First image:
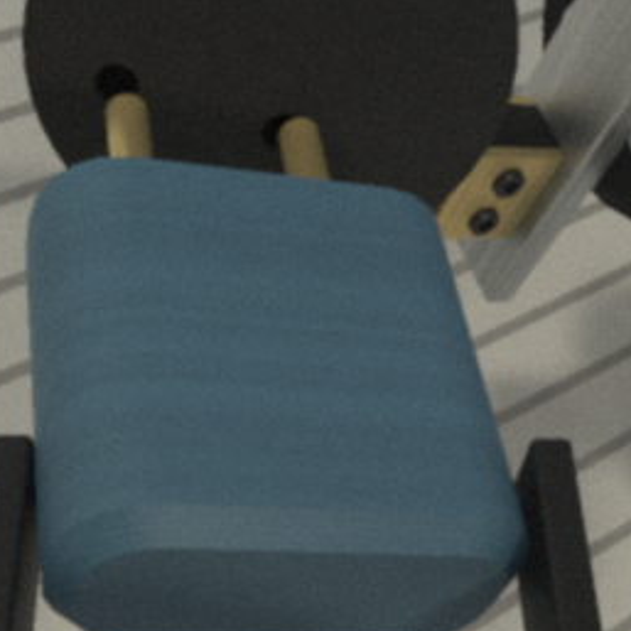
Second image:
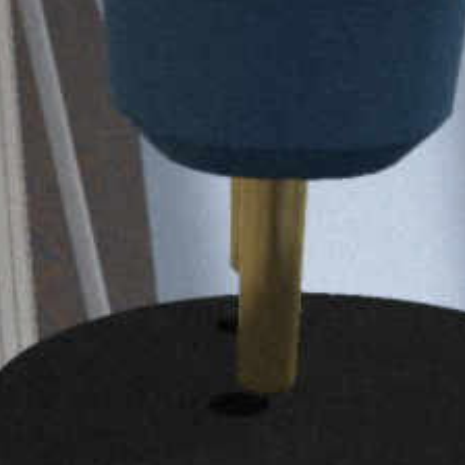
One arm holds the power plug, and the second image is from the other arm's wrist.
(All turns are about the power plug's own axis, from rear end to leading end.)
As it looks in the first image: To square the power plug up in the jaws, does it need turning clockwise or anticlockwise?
anticlockwise
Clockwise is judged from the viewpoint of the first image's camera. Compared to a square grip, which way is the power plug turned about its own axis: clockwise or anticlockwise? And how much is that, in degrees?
14° clockwise
